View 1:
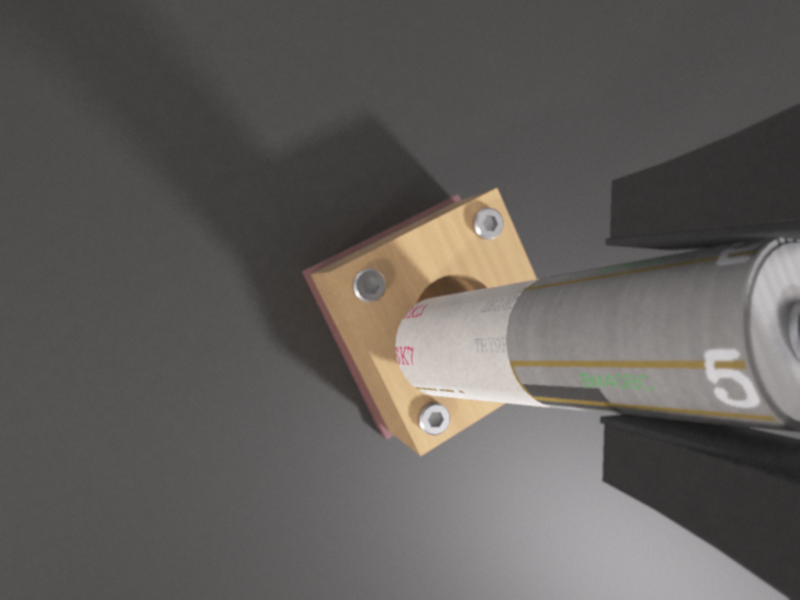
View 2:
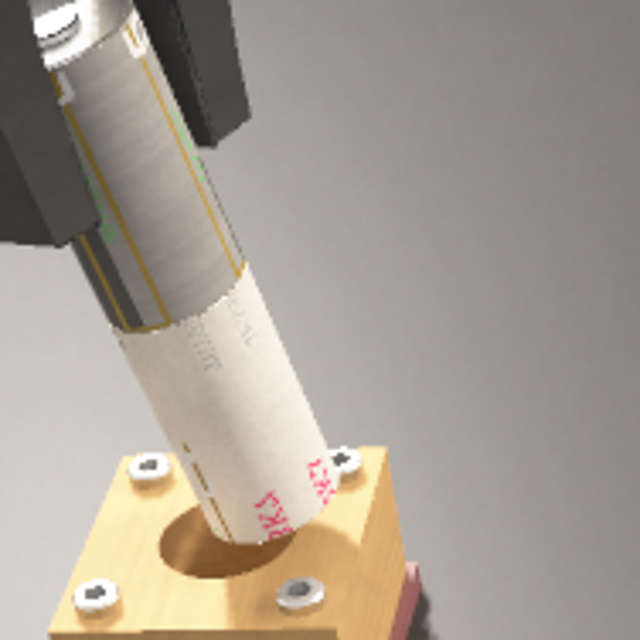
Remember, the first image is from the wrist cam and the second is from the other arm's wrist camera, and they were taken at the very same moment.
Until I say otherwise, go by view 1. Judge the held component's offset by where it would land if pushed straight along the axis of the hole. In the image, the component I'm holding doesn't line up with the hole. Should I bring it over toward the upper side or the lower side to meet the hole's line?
upper
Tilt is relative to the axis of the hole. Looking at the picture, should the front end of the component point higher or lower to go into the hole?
higher
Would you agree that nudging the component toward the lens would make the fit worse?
Yes
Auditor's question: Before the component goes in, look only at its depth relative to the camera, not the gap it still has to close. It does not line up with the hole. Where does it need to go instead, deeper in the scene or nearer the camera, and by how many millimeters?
Deeper in the scene, 5 mm
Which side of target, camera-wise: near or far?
Near.
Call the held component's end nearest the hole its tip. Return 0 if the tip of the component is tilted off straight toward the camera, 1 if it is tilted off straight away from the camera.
0
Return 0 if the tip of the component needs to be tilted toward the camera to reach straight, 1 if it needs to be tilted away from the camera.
1
